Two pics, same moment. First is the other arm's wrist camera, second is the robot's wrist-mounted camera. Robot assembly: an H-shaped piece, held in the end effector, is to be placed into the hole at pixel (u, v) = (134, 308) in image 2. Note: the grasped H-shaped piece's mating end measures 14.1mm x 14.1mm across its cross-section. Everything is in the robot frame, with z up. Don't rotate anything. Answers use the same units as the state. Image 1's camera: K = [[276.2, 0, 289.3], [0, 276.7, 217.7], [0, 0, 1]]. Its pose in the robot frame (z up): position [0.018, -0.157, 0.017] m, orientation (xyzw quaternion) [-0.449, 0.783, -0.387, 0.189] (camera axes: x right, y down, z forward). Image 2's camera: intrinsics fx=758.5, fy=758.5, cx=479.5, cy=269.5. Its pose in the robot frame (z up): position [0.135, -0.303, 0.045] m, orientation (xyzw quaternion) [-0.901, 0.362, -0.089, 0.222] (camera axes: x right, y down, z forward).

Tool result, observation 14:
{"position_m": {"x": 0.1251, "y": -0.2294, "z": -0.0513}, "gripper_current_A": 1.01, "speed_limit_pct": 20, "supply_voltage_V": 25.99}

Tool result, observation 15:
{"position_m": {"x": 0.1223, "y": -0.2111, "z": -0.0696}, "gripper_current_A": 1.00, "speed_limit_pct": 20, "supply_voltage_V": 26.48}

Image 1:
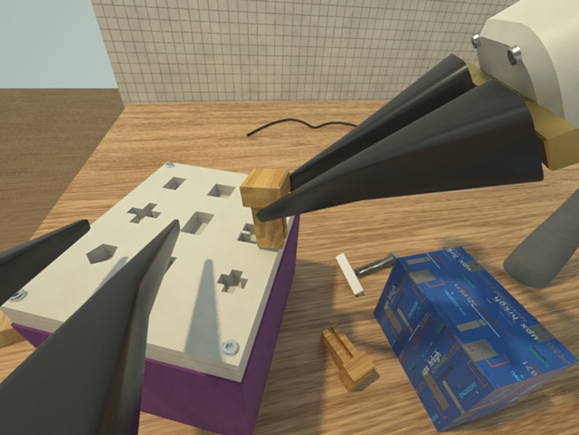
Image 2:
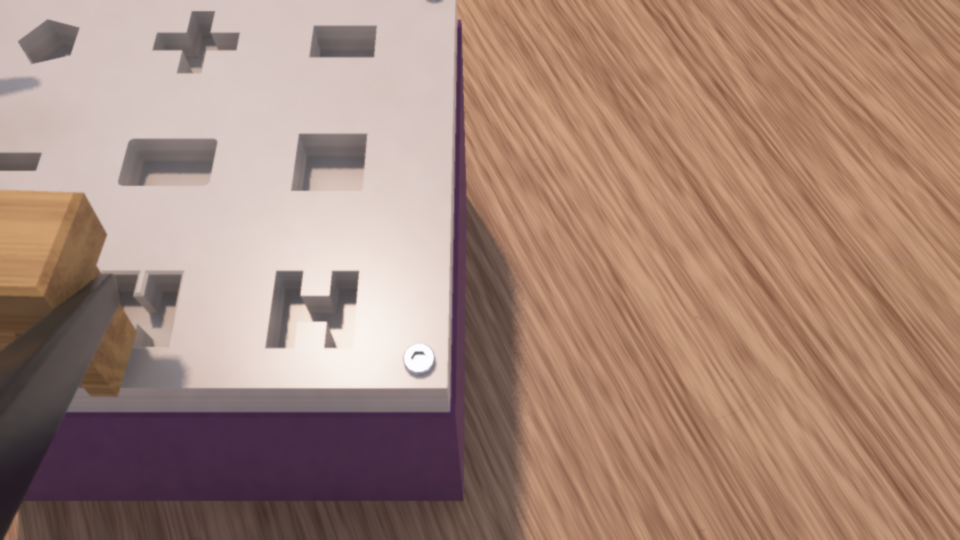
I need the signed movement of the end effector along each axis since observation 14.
{"x": -0.0028, "y": 0.0183, "z": -0.0183}

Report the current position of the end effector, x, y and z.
{"x": 0.1223, "y": -0.2111, "z": -0.0696}

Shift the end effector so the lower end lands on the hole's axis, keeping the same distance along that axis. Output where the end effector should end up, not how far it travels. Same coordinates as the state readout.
{"x": 0.1345, "y": -0.2056, "z": -0.0696}
